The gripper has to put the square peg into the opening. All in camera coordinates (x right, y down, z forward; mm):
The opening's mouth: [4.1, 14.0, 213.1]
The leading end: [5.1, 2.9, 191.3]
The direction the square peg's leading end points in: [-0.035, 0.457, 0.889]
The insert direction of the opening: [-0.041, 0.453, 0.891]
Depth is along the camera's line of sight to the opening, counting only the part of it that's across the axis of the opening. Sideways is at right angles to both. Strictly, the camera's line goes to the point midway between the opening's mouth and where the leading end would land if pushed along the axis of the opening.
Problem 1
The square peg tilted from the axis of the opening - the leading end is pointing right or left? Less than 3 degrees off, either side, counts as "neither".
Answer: neither

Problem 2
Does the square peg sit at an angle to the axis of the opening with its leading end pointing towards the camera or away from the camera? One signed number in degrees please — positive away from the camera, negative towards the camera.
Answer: 0

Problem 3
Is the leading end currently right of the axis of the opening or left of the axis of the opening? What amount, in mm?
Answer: 0.0 mm
